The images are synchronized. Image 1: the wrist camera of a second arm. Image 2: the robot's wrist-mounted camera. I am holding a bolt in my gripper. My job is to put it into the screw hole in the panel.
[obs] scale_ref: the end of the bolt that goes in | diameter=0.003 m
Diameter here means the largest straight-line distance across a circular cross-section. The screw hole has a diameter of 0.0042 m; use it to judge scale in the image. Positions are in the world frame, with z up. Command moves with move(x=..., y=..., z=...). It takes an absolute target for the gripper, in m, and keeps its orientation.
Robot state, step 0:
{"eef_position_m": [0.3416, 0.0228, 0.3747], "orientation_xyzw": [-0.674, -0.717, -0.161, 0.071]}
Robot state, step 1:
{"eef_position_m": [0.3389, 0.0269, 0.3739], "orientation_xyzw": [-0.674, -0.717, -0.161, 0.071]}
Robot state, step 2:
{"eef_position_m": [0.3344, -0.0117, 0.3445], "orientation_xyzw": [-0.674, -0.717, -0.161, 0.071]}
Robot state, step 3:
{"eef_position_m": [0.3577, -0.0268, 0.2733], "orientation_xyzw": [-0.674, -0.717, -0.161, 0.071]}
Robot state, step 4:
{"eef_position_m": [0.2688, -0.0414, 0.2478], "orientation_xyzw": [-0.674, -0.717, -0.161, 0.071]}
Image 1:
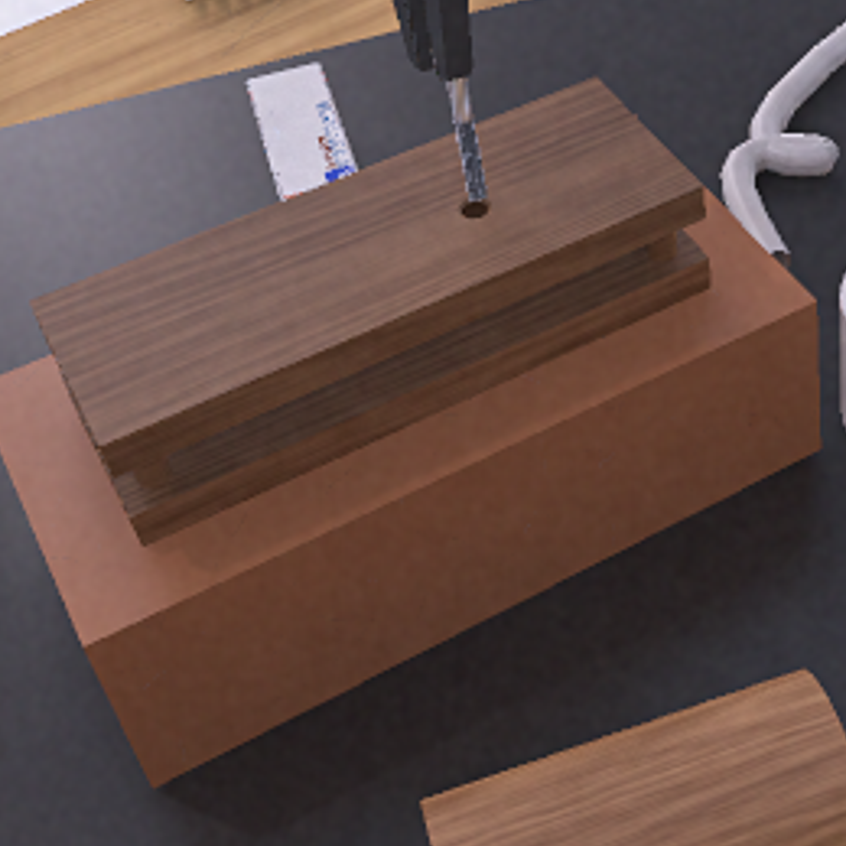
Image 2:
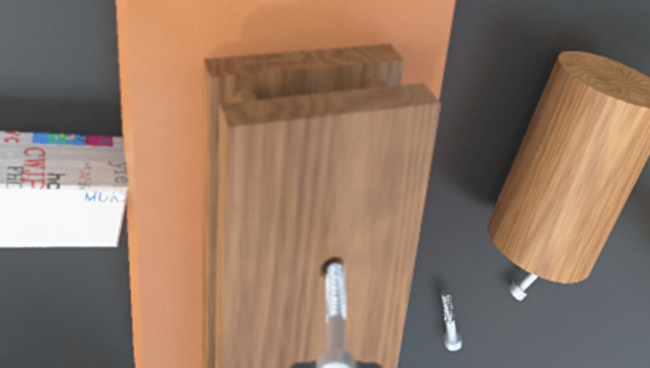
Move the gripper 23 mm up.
move(x=0.2688, y=-0.0414, z=0.2708)
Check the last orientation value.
[-0.674, -0.717, -0.161, 0.071]
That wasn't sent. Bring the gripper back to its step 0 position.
move(x=0.3416, y=0.0228, z=0.3747)
